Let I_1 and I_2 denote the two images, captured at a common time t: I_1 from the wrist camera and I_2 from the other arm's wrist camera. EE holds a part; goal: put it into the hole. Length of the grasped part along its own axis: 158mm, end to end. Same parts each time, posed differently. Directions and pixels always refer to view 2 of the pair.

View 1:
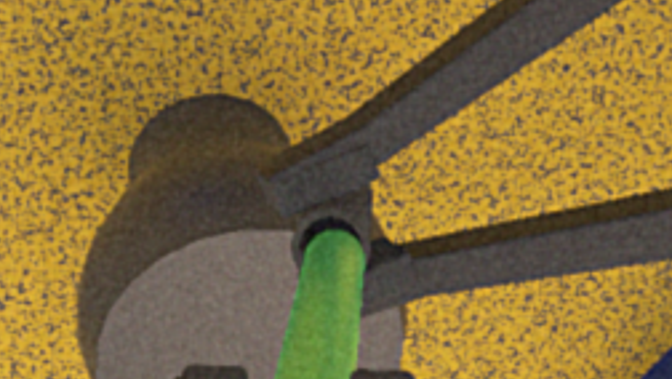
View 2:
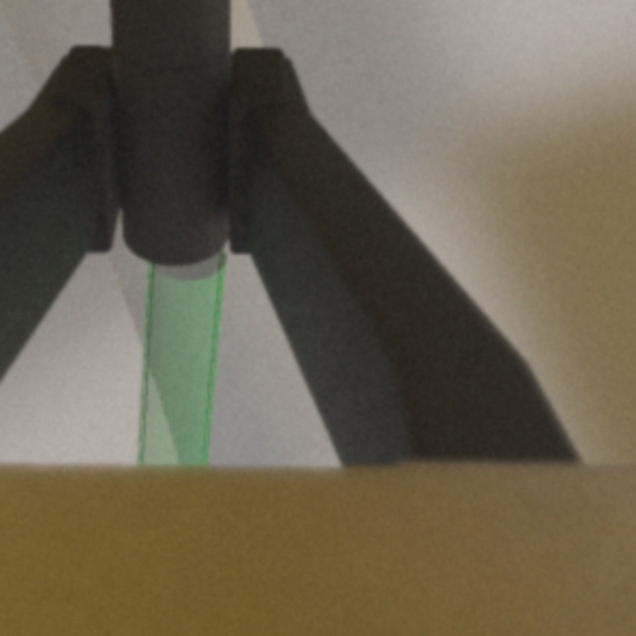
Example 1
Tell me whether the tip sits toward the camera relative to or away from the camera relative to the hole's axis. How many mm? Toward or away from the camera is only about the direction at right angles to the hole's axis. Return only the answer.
0.5 mm toward
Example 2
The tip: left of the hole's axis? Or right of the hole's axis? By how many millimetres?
1.5 mm right
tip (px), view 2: (187,255)
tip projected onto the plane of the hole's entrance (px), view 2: (186,233)

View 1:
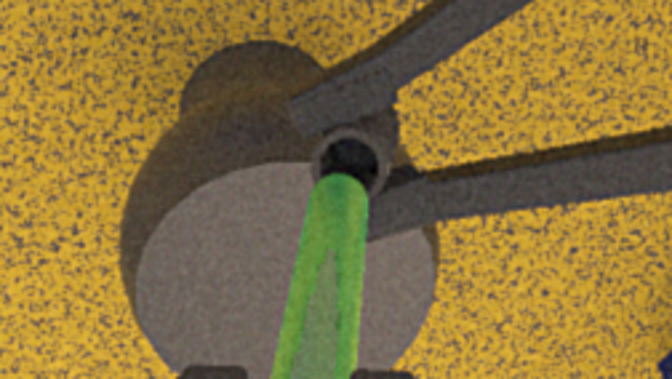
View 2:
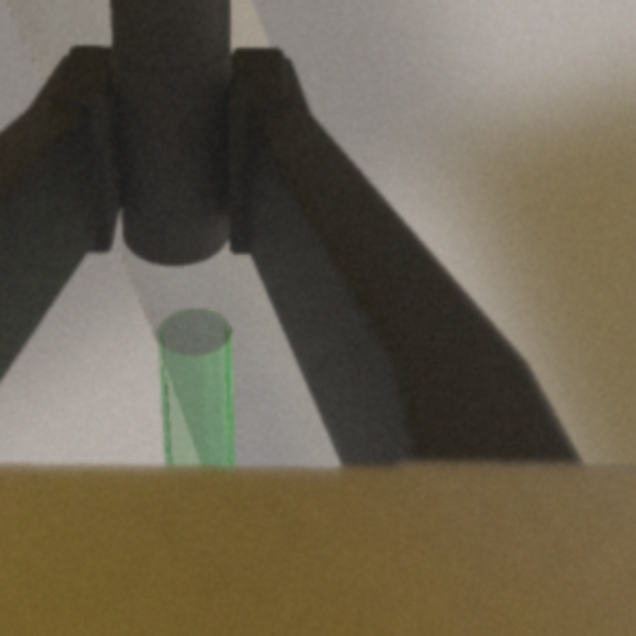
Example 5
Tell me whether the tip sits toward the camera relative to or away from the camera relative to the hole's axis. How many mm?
1.0 mm away
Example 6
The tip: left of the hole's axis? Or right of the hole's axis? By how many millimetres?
2.3 mm right
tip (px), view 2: (194,331)
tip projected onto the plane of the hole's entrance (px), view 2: (192,226)

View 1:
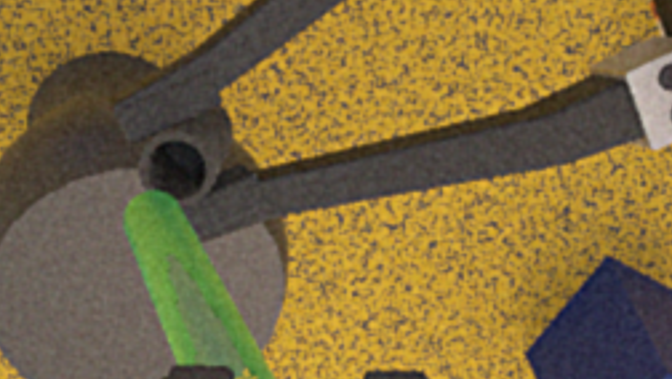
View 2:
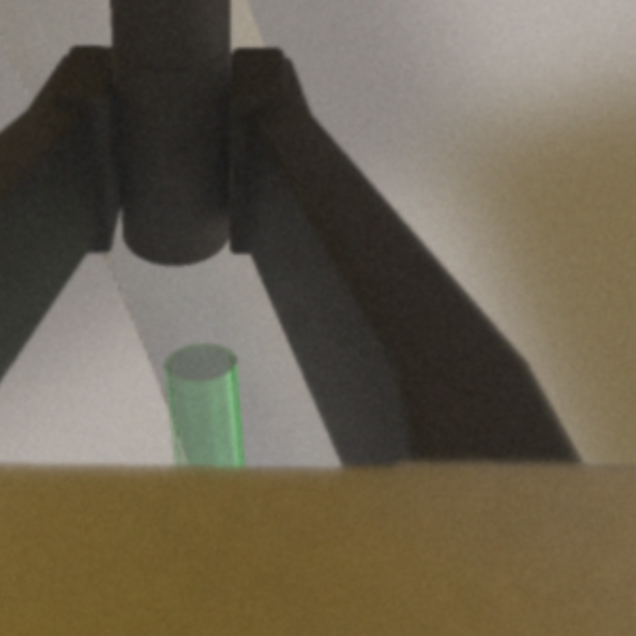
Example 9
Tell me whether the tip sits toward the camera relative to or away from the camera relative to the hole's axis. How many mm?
2.3 mm away
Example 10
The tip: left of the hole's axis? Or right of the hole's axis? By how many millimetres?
3.1 mm right
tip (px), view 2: (200,362)
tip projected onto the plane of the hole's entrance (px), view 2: (198,220)
